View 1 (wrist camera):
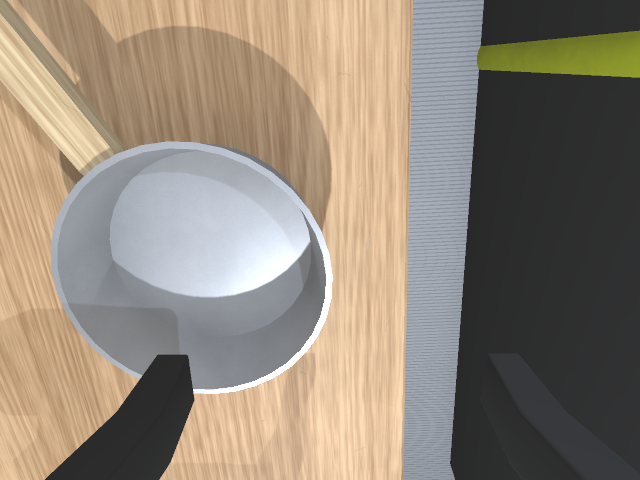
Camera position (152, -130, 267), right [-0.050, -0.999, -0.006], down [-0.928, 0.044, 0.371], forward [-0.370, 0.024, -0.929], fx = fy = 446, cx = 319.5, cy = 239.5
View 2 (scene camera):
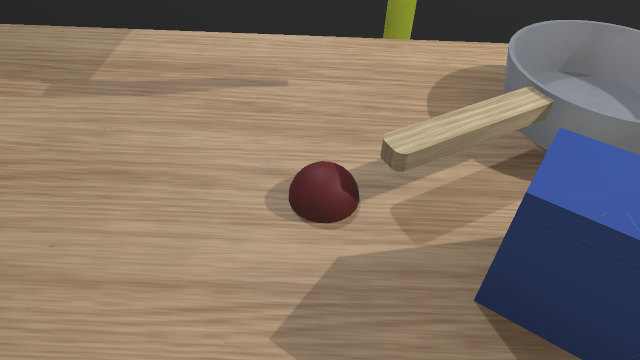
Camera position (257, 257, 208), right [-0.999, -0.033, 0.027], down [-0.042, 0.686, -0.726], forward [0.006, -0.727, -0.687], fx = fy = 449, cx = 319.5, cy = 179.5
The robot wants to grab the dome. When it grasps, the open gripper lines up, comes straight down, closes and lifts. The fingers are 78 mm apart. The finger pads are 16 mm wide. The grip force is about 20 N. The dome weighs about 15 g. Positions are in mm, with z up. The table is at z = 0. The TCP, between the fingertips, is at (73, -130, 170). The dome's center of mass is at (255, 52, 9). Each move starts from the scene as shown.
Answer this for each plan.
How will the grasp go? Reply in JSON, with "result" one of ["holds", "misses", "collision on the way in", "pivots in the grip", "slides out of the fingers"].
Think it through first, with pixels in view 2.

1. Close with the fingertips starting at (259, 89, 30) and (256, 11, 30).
Open fingertips: (317, 205) and (326, 120)
Their height above the table: 30 mm
Way in: clear.
Between the pads: nothing. They close 7 mm short of it.
Answer: {"result": "misses"}

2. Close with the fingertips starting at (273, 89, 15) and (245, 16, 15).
Open fingertips: (291, 223) and (341, 144)
Their height above the table: 15 mm
Way in: clear.
The fingers overlap it by 8 mm from their tips.
They meet a corner or a slope.
That's too steep for friction to hold.
Answer: {"result": "slides out of the fingers"}

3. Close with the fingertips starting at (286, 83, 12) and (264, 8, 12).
Open fingertips: (271, 217) and (314, 139)
Their height above the table: 12 mm
Way in: clear.
The fingers overlap it by 7 mm from their tips.
They meet a corner or a slope.
That's too steep for friction to hold.
Answer: {"result": "slides out of the fingers"}

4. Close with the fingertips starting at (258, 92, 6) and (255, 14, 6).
Open fingertips: (316, 239) and (325, 152)
Their height above the table: 6 mm
Way in: clear.
The fingers overlap it by 17 mm from their tips.
Width at the pads: 44 mm
Once gripped, the pads press on it about 15° from head-on.
Weight: about 15 g
Center of mass: (324, 187), 1 mm horizontally from the middle of where it's gripped
The pads can hold that.
Answer: {"result": "holds"}
